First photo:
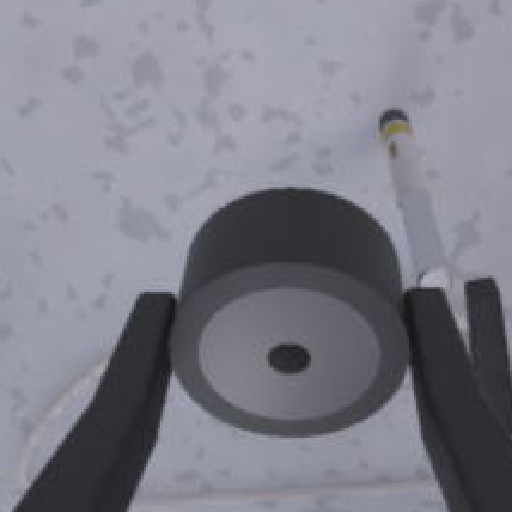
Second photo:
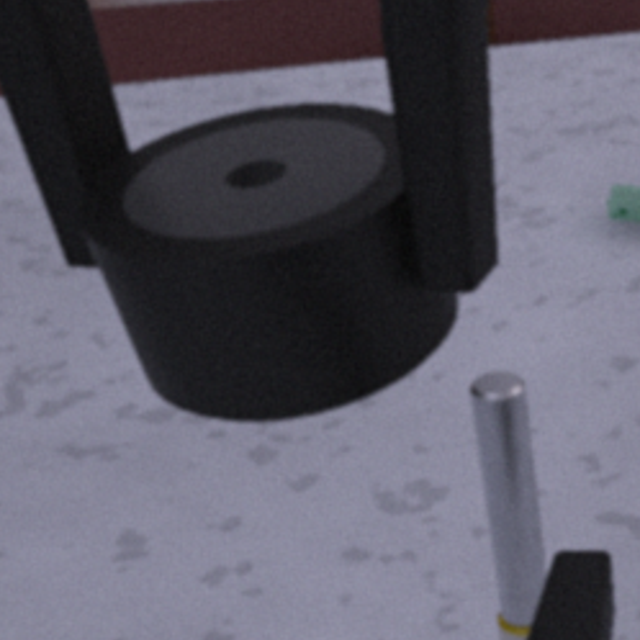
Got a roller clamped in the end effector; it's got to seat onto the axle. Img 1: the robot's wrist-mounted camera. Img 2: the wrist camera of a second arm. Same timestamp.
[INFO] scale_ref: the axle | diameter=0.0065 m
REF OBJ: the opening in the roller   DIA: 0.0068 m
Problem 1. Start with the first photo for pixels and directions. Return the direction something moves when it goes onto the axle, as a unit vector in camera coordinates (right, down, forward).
[0.00, -0.44, 0.90]
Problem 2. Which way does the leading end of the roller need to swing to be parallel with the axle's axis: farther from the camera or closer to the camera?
Farther
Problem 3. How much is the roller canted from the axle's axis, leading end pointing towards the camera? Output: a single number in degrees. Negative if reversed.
+7
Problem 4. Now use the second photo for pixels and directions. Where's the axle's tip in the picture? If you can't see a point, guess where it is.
(496, 382)
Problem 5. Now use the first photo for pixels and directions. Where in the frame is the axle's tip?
(435, 283)
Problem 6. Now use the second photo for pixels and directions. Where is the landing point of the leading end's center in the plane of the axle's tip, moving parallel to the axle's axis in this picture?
(310, 350)
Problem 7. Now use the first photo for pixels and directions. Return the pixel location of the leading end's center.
(292, 275)
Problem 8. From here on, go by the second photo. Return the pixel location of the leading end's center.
(306, 330)
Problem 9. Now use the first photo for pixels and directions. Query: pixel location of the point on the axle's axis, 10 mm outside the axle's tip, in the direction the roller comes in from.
(442, 313)
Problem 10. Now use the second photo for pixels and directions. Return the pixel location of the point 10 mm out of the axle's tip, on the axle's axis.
(486, 304)
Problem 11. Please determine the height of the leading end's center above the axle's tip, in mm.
3
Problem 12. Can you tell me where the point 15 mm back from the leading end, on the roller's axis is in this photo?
(271, 221)
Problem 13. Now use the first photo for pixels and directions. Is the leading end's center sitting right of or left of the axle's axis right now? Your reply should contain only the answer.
Left
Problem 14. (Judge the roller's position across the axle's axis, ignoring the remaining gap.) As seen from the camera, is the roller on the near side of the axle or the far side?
near
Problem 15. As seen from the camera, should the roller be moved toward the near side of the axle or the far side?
far
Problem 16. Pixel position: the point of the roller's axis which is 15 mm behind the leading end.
(290, 333)
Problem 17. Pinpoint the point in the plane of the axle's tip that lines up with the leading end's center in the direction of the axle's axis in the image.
(293, 267)
